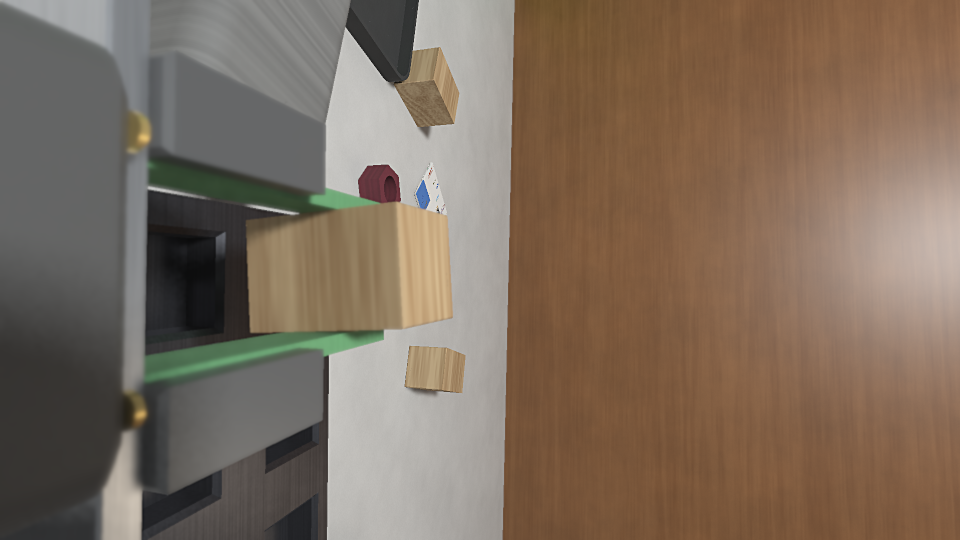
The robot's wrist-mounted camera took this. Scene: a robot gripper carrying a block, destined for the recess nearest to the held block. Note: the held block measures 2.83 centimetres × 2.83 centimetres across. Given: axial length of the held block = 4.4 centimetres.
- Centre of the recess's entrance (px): (181, 283)
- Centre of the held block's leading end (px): (286, 276)
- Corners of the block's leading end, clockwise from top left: (246, 222), (315, 231), (319, 320), (250, 330)
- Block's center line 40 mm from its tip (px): (415, 266)
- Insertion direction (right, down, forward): [-0.95, 0.00, 0.30]
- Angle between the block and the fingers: 87 deg
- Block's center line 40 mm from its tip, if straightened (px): (418, 277)
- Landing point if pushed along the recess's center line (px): (180, 275)
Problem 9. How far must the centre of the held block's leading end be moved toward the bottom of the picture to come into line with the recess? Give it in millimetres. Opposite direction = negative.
2.5
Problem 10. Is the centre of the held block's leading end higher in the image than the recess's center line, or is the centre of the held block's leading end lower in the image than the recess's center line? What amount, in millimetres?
Higher, 2.5 mm
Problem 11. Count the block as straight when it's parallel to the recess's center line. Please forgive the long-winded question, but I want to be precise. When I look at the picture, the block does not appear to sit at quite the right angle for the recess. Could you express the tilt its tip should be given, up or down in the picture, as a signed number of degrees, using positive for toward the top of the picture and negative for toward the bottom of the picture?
+4°
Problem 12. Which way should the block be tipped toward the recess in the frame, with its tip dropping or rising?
rising
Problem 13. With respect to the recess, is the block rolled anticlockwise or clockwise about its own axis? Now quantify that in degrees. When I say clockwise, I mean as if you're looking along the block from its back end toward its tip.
0 deg
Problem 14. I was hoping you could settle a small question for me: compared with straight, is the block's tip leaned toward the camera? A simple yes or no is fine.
No
